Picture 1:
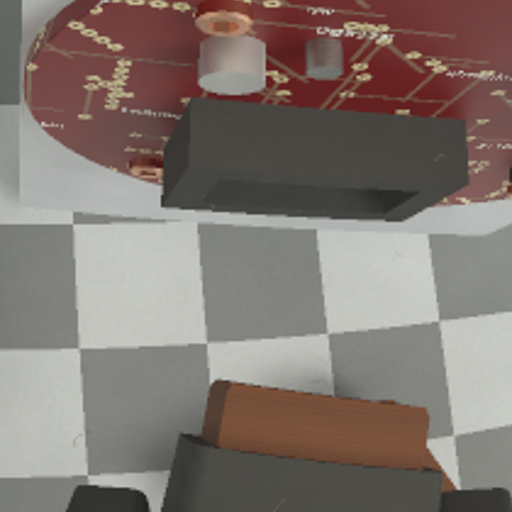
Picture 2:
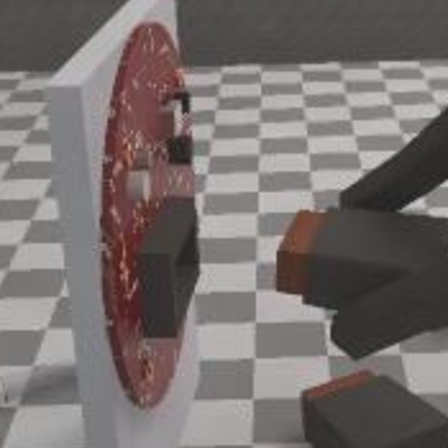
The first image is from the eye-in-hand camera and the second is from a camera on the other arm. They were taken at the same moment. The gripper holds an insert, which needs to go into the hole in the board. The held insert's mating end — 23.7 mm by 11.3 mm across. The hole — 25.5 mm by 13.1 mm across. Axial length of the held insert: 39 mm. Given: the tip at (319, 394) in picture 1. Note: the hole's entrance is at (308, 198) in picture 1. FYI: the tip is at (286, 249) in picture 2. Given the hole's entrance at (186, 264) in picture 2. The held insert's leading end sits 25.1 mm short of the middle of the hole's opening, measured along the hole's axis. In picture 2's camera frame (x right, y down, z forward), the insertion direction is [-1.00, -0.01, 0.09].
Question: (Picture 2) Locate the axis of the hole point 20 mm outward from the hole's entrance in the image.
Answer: (266, 265)
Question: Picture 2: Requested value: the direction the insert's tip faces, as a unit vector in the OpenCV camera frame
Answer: [-0.98, -0.14, 0.17]
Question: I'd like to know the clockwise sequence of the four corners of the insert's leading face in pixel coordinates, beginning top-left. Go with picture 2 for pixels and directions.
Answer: (297, 210), (295, 249), (275, 289), (277, 249)
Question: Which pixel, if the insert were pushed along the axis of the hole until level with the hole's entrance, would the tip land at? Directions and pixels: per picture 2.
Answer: (185, 247)
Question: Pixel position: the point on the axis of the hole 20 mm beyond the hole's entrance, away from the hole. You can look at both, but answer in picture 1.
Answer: (308, 355)
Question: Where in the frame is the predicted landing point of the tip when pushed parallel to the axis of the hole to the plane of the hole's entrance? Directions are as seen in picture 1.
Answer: (318, 190)
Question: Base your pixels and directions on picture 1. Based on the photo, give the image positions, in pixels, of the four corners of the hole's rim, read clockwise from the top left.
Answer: (220, 179), (421, 191), (384, 214), (200, 203)
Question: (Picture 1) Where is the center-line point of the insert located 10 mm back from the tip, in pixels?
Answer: (305, 476)
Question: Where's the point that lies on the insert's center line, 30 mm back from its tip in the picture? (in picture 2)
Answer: (408, 267)
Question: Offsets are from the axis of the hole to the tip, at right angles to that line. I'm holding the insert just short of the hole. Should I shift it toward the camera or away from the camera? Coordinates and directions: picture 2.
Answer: I should shift it away from the camera.
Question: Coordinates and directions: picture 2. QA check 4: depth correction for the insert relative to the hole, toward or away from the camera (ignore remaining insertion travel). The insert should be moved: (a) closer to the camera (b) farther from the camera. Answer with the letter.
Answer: b
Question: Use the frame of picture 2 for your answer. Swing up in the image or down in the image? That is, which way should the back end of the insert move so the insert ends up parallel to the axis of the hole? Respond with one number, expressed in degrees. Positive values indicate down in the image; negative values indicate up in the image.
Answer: -7
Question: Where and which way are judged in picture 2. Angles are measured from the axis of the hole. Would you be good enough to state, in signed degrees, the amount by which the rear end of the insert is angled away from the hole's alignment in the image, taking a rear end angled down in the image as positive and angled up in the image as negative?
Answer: +7°
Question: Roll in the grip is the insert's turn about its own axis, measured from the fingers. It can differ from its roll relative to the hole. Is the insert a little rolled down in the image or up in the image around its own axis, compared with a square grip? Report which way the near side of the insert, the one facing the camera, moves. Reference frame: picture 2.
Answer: up
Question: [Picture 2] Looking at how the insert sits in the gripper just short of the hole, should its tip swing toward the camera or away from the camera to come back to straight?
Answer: Its tip should swing 5° toward the camera.
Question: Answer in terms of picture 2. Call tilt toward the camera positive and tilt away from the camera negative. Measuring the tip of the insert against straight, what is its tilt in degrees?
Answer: -5°
